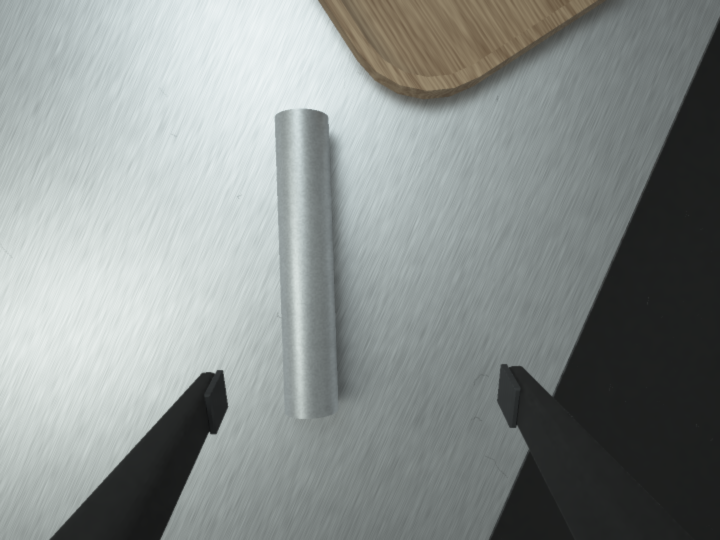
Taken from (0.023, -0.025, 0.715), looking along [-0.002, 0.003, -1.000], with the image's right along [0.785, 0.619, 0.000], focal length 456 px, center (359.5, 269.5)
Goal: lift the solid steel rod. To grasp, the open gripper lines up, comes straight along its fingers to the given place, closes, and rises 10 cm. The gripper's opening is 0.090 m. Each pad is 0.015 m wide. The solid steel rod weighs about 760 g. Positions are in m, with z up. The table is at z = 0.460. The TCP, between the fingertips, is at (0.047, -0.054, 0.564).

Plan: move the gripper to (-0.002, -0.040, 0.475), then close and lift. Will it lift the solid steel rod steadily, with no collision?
Yes

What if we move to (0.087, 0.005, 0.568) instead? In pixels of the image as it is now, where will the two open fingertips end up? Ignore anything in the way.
(435, 326) and (714, 320)

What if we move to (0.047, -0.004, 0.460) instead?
(336, 270) and (496, 267)
